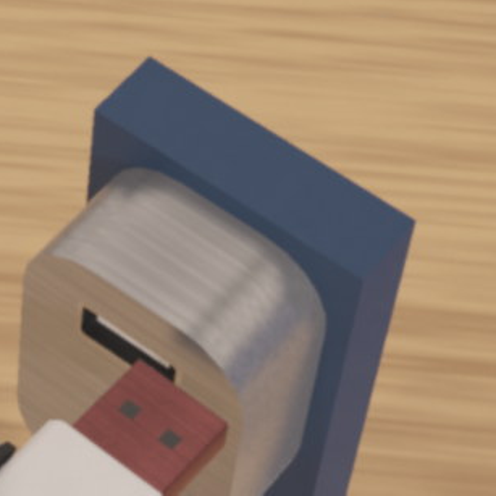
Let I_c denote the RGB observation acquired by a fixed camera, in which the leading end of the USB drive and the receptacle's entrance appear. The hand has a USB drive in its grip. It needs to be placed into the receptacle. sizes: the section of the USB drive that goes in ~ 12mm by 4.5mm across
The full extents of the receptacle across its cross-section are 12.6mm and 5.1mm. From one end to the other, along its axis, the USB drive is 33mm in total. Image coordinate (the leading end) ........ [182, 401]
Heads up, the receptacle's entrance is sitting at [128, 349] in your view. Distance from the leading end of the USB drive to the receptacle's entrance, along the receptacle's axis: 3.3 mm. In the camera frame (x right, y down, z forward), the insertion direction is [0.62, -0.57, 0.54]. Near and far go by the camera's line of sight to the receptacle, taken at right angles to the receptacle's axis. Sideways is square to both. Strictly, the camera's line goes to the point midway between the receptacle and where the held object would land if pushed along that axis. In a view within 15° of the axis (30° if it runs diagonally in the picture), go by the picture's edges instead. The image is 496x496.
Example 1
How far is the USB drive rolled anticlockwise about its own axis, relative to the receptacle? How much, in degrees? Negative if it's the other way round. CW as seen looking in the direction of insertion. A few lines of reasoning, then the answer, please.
Across its leading end, its midline runs from [137, 369] to [228, 434]
Matched to the receptacle, that would run from [137, 369] to [228, 434]
So it's rolled about 0°
So: 0
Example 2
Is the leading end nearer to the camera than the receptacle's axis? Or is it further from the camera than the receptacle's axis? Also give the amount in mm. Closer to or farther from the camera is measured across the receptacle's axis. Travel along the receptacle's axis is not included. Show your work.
Leading end at [182, 401], receptacle at [128, 349]
Gap along the axis ≈ 3.3 mm
Pushed straight in, it lands at [201, 380]
Its miss has a component of 27.2 px nearer to the camera
Scale that way ≈ 4.52 px/mm
Offset = 27.2 / 4.52 = 6.0 mm
So: 6.0 mm nearer
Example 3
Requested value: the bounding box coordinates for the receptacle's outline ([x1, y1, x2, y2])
[80, 304, 176, 394]
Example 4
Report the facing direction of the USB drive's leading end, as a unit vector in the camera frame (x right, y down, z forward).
[0.64, -0.55, 0.54]
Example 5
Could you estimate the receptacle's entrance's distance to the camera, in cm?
26.4 cm
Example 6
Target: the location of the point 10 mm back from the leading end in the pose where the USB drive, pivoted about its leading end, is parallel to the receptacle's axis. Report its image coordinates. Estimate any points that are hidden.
[124, 465]
